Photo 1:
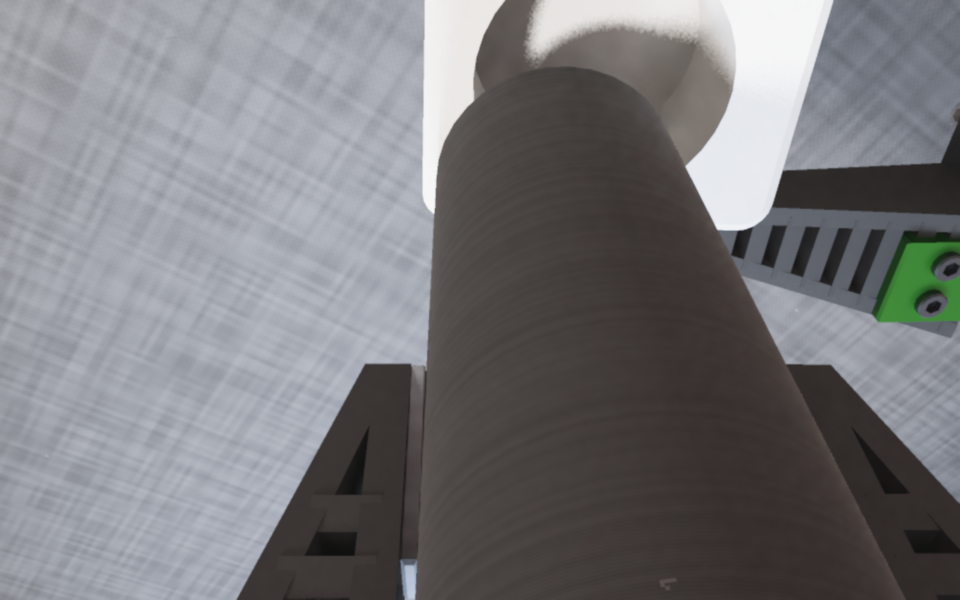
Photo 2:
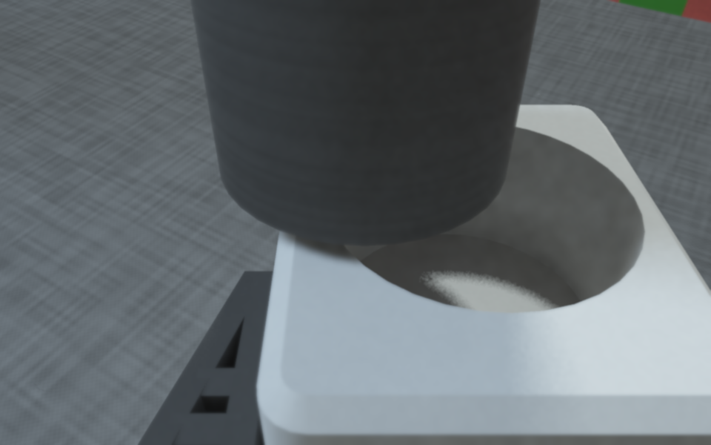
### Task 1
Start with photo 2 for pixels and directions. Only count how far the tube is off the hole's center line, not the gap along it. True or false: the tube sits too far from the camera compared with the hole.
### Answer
True
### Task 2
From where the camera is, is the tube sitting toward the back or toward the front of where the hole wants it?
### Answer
back
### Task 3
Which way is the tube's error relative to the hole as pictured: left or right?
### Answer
Left
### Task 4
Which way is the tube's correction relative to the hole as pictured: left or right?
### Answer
Right
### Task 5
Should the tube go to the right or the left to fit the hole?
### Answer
It should go to the right.
